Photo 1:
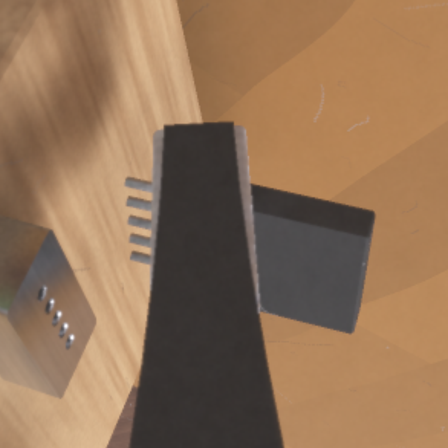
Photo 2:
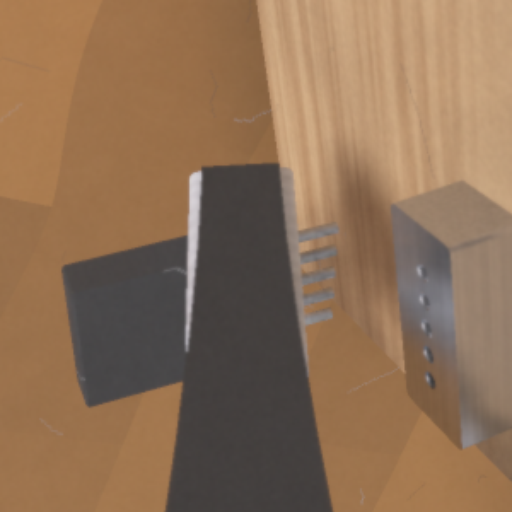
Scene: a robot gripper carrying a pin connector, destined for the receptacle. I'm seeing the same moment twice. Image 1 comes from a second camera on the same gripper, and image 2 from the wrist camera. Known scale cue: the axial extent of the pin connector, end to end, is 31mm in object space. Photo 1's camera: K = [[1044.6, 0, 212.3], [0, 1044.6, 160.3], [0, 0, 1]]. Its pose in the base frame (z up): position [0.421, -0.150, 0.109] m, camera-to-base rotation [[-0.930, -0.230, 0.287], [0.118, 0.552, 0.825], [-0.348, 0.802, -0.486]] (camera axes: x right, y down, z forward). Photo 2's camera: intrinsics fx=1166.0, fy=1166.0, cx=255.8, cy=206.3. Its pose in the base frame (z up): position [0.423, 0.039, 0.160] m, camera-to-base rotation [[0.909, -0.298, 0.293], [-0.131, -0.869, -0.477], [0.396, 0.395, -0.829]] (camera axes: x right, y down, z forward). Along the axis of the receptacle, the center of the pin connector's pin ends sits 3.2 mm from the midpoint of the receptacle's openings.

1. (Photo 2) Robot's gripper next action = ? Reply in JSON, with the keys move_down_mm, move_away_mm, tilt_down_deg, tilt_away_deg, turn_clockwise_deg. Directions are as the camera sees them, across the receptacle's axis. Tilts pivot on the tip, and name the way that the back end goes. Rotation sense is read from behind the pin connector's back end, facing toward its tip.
{"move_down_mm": 9.5, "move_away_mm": -12.7, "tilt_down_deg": 5, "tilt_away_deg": -1, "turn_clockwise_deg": -14}

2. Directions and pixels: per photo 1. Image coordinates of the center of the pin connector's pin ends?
(129, 219)

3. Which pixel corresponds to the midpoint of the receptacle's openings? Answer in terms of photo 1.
(56, 318)

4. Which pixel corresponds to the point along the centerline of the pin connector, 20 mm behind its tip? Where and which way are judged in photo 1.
(277, 254)

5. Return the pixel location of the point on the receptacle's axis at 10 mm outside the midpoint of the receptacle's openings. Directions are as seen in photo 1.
(129, 341)

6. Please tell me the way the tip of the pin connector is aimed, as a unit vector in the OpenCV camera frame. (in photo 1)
[-0.95, -0.21, 0.21]

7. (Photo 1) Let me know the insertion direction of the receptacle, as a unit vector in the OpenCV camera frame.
[-0.93, -0.23, 0.29]

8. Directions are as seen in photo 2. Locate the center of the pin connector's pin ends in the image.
(333, 271)

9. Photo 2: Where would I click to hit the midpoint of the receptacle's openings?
(426, 328)

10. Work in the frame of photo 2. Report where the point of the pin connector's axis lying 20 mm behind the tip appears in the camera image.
(170, 314)

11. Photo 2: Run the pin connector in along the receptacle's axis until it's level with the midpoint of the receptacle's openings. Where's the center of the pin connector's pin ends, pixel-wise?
(357, 263)

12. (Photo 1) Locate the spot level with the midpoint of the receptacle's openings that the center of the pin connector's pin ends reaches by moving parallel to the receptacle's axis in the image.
(107, 213)

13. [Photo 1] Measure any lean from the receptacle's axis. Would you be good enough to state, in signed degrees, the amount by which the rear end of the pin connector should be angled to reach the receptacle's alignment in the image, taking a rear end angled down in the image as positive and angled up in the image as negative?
+2°

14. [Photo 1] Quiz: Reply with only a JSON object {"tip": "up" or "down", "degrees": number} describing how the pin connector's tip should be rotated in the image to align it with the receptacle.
{"tip": "up", "degrees": 2}

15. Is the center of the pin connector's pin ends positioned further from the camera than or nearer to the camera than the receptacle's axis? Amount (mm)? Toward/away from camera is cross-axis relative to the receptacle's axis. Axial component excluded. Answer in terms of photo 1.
6.2 mm further

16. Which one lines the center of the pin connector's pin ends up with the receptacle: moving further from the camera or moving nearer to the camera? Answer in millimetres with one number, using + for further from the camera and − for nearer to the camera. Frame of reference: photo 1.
-6.2

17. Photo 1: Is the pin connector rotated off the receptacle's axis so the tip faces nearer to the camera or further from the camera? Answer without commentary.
Nearer

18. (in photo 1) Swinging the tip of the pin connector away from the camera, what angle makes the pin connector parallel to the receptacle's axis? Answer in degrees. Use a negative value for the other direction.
4
